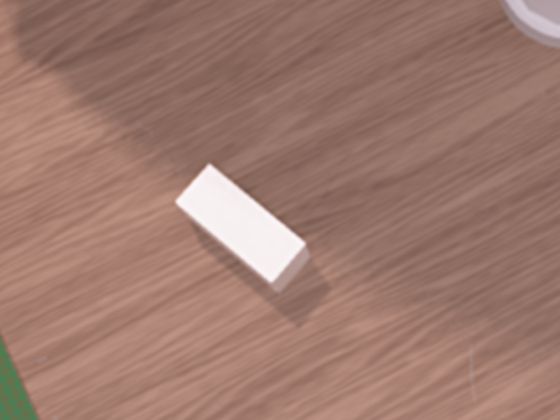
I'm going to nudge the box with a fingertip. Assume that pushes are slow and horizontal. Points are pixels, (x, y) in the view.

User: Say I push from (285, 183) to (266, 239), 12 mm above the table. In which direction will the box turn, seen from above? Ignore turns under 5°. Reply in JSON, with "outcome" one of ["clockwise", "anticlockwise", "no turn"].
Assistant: {"outcome": "clockwise"}
